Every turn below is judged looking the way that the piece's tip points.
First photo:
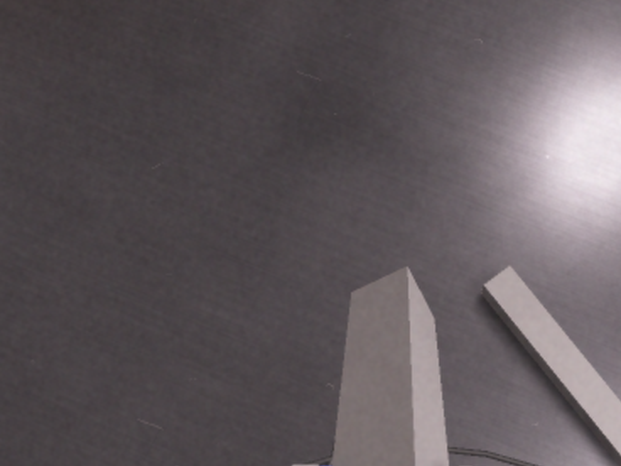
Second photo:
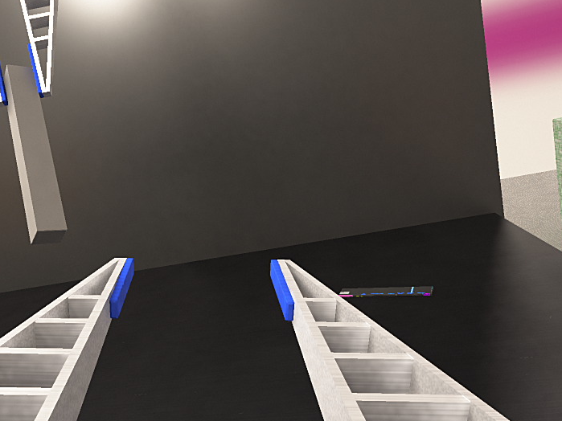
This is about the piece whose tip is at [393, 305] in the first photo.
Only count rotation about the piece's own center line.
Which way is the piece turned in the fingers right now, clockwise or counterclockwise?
Counterclockwise
